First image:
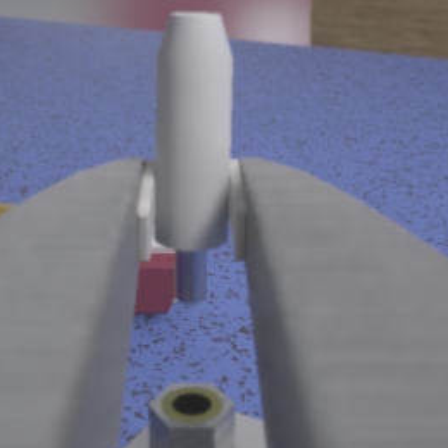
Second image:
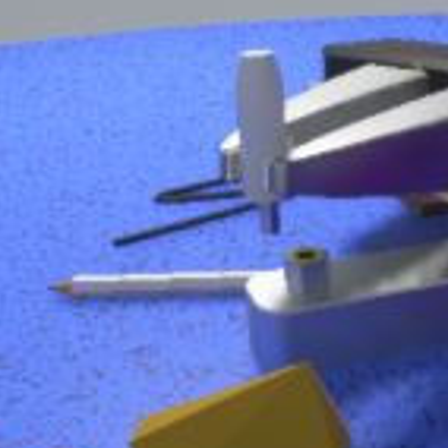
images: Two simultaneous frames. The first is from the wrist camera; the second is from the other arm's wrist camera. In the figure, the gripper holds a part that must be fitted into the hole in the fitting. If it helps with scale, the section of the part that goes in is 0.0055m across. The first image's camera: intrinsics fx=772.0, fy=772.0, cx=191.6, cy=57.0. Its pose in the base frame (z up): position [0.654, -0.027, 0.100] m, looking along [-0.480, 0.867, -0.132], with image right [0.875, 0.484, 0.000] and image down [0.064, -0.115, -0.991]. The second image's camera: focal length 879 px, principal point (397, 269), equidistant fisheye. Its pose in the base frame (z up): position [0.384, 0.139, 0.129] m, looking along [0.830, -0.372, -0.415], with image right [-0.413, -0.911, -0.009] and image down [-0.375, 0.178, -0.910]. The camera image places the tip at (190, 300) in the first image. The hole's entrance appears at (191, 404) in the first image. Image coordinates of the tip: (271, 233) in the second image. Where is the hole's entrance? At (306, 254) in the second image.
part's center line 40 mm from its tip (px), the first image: (194, 66)
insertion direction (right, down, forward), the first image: [0.00, 0.99, 0.13]
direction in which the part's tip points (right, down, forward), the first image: [-0.02, 0.99, 0.12]
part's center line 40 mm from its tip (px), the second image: (258, 85)
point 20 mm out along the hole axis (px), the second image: (302, 187)
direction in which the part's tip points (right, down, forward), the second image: [0.03, 0.91, 0.42]
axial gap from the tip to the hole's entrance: 10.8 mm
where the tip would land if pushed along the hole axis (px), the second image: (274, 270)
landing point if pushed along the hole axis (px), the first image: (190, 359)

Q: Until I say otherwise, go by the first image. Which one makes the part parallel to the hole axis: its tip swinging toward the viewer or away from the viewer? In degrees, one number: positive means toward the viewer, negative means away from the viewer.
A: -1

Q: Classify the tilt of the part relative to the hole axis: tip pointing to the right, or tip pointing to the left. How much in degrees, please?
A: left, 1°

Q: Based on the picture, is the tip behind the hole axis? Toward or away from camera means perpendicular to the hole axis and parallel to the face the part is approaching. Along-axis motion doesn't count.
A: yes

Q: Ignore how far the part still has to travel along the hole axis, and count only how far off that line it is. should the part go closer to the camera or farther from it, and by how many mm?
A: closer to the camera, 13.2 mm
